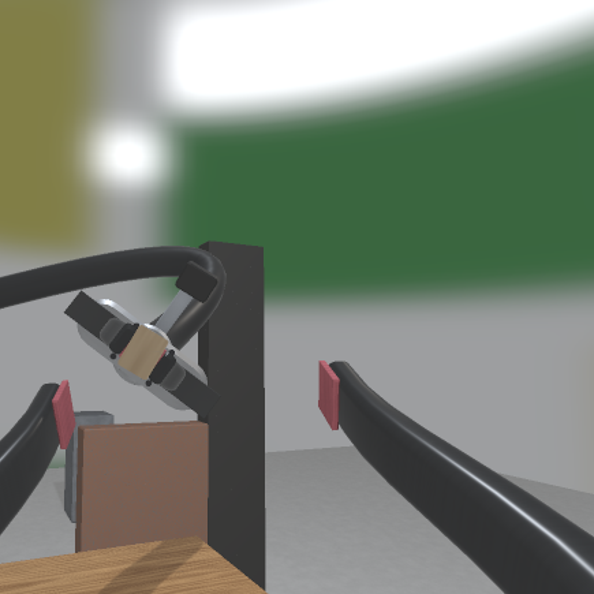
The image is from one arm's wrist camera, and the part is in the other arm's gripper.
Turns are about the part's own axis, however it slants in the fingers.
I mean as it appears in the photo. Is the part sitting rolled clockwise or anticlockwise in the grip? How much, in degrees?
Anticlockwise, 6.2°

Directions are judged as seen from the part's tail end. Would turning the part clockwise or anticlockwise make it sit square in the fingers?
Anticlockwise

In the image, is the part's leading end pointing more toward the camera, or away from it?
Toward
